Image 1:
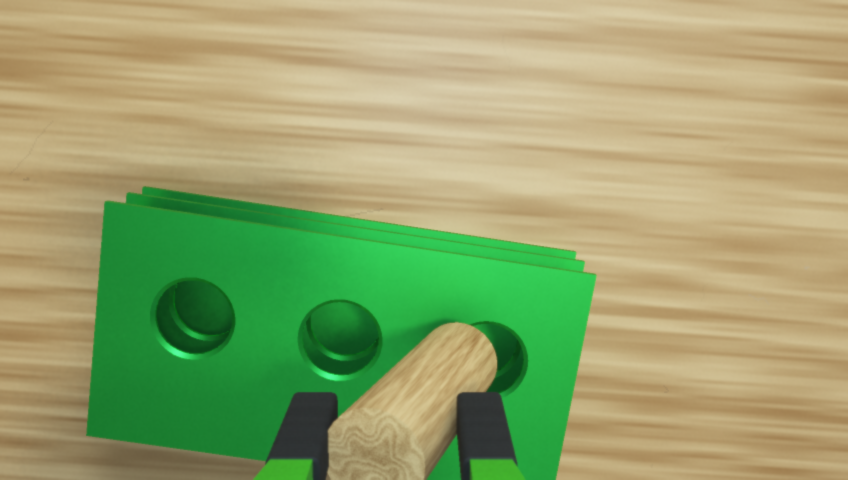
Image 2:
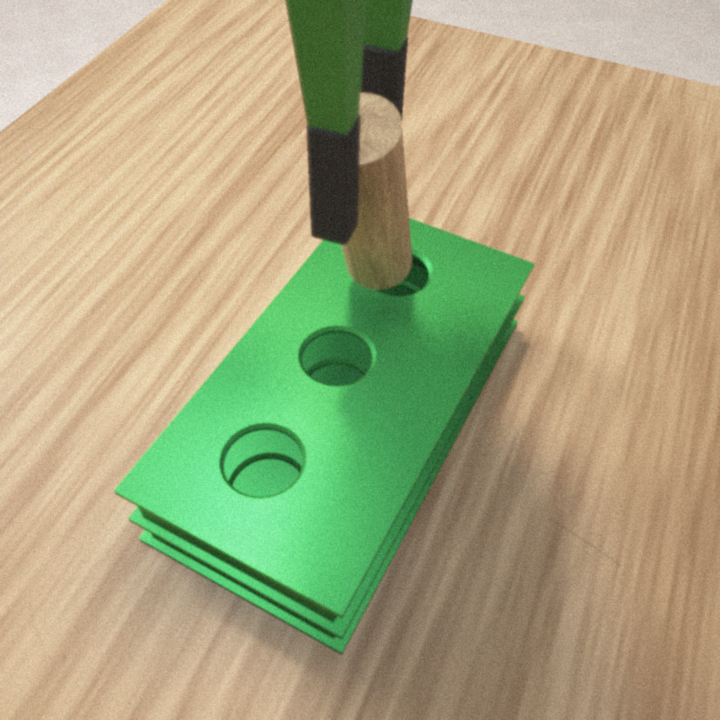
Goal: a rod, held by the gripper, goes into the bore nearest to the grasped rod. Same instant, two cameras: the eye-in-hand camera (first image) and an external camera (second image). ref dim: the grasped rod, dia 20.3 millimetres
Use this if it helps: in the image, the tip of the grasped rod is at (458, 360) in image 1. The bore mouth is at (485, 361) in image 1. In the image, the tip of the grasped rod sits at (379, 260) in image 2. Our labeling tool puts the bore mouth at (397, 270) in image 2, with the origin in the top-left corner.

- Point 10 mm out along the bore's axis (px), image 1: (488, 375)
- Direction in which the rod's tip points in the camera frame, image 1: [0.30, -0.16, 0.94]
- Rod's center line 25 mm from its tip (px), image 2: (371, 214)
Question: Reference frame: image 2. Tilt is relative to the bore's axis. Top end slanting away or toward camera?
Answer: toward
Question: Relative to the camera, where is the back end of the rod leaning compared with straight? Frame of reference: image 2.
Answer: Toward the camera
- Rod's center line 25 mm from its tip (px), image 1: (429, 394)
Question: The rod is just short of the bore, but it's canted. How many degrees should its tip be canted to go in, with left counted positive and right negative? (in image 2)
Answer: +6°
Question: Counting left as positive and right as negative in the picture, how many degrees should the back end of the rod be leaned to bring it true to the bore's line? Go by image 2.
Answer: -6°
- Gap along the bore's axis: 10 mm
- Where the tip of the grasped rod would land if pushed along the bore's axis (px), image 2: (377, 283)
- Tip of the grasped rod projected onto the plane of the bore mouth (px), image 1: (456, 347)
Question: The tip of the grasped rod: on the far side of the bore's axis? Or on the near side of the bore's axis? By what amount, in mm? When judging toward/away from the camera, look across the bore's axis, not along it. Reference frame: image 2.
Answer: 7 mm to the near side
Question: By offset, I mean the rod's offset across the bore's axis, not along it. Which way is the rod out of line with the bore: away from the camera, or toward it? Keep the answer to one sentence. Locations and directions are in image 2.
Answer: It is out of line toward the camera.
